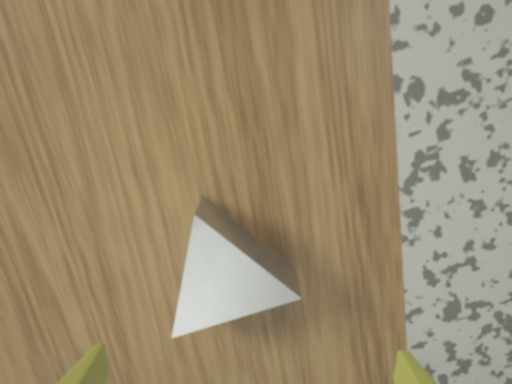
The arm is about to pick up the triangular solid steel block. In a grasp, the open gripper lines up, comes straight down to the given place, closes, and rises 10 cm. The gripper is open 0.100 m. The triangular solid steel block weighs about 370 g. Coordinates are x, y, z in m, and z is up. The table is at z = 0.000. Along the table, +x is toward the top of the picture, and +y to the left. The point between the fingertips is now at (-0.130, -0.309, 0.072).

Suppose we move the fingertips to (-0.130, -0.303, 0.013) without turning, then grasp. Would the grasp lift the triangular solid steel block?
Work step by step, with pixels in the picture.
Open fingertips: (138, 271) and (342, 275)
Their height above the table: 0.013 m
Way in: clear.
The fingers overlap it by 0.013 m from their tips.
Width at the pads: 0.056 m
Once gripped, the pads press on it about 5° from head-on.
Weight: about 370 g
Center of mass: (224, 271), 0.009 m horizontally from the middle of where it's gripped
The pads can hold that.
Answer: Yes
